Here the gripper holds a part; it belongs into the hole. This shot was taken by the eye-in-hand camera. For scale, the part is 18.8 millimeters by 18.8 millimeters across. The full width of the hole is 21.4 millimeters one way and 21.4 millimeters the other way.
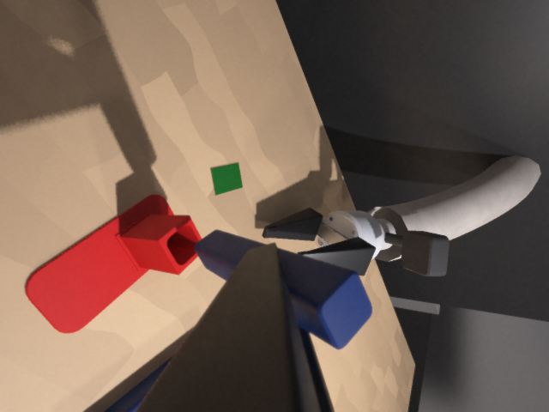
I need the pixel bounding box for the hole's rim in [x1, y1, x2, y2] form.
[164, 221, 202, 268]

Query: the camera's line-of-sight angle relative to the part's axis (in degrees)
24 degrees

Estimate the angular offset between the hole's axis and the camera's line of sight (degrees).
38 degrees

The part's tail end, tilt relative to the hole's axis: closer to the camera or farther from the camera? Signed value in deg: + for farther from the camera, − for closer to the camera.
-19

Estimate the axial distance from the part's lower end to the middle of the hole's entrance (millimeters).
28.1 mm

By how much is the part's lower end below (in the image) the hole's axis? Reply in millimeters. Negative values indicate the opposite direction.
1.0

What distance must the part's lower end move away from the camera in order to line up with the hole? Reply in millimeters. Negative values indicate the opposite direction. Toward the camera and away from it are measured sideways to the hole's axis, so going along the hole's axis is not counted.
1.0

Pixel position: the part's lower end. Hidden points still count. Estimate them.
[212, 249]

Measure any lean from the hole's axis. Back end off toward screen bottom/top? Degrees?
Toward screen bottom, 7°

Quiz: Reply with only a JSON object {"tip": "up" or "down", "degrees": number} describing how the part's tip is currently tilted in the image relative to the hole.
{"tip": "up", "degrees": 7}

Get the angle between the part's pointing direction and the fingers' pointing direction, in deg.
39 degrees

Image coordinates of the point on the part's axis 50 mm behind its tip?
[254, 268]

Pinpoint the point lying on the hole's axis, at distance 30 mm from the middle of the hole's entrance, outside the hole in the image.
[216, 247]

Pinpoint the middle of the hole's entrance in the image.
[184, 244]

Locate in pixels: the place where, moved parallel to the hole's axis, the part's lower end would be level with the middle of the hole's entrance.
[182, 246]

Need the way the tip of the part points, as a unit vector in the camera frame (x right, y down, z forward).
[-0.54, -0.03, 0.84]

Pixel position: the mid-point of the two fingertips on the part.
[274, 273]

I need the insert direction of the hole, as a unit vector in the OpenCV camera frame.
[-0.80, 0.03, 0.60]

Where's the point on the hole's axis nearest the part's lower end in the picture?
[214, 247]
